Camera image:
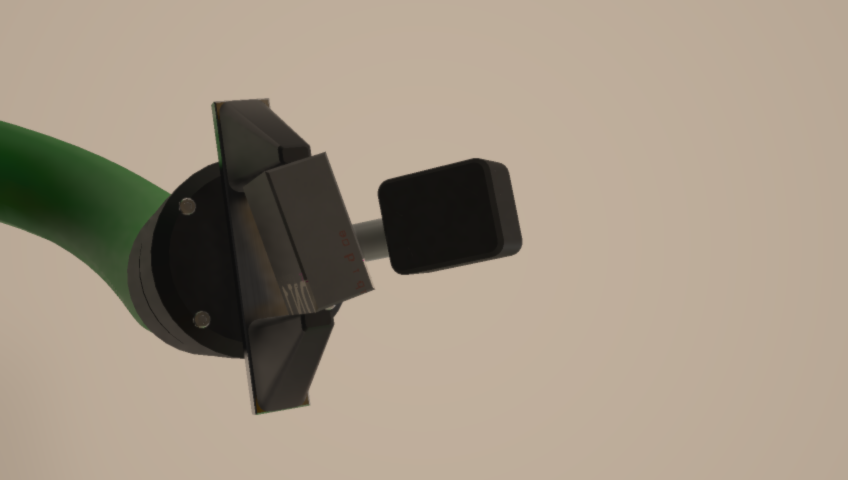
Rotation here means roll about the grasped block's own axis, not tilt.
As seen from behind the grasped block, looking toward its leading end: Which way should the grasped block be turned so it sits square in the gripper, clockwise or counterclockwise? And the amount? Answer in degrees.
counterclockwise, 13°
